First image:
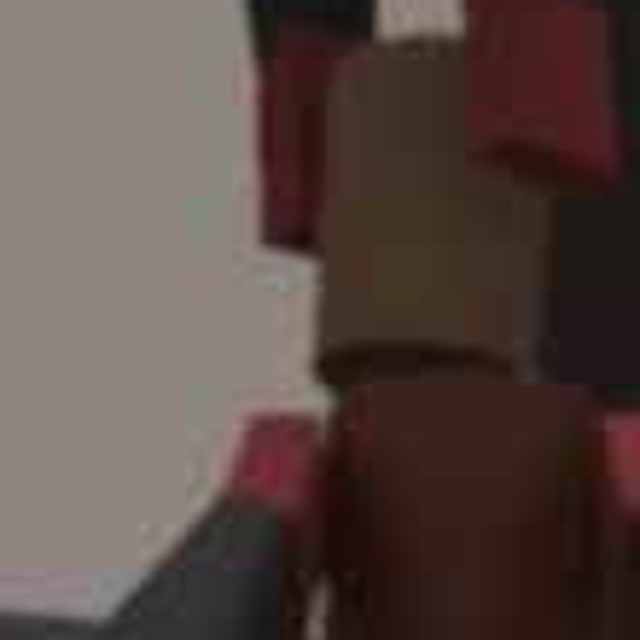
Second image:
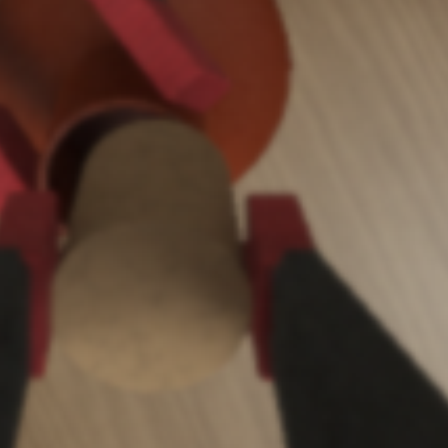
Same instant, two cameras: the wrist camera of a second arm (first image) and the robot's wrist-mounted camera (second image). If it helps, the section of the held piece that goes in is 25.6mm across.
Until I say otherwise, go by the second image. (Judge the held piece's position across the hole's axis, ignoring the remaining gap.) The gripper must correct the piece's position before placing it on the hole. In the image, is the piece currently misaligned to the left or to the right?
To the right
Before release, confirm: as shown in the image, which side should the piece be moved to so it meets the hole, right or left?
Left
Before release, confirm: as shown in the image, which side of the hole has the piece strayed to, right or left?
Right
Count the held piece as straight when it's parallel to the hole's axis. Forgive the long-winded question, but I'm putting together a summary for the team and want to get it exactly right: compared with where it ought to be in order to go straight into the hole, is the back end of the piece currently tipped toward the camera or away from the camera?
Away
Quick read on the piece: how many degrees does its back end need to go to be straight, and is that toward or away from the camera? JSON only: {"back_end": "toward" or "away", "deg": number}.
{"back_end": "toward", "deg": 5}
